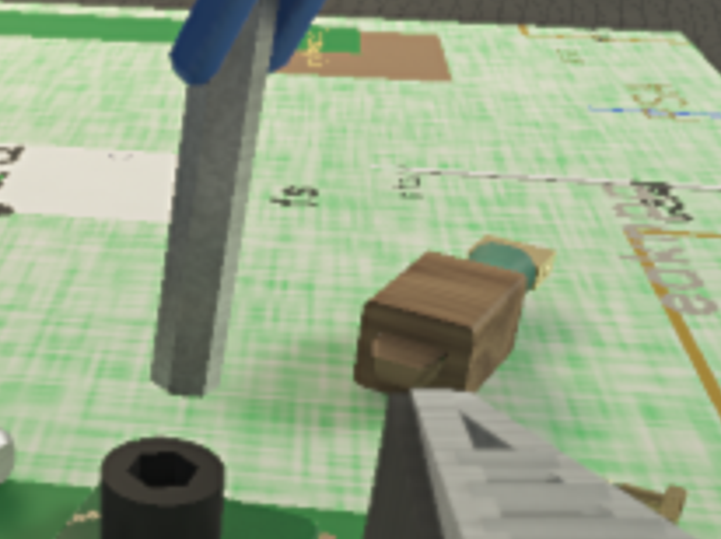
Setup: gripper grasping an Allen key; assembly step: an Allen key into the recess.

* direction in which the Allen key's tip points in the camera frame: [-0.10, 0.90, 0.43]
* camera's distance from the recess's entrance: 18.0 cm
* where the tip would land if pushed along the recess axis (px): (179, 464)
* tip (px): (183, 386)
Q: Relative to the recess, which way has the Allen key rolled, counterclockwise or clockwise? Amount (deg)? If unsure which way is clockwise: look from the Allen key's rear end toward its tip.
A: 7.7° clockwise
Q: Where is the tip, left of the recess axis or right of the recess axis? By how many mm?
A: 2.4 mm right
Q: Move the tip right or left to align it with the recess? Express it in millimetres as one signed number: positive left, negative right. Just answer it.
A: +2.4
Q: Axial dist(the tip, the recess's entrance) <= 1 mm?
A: no
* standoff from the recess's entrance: 13.0 mm
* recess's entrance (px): (163, 469)
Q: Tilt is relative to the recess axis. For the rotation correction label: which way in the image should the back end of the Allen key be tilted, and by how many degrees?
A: Left, 4.7°
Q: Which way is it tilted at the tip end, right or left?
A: left
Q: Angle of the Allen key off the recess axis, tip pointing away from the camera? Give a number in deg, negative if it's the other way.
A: -7.7
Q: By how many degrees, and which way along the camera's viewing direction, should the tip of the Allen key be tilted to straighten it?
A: 7.7° away from the camera
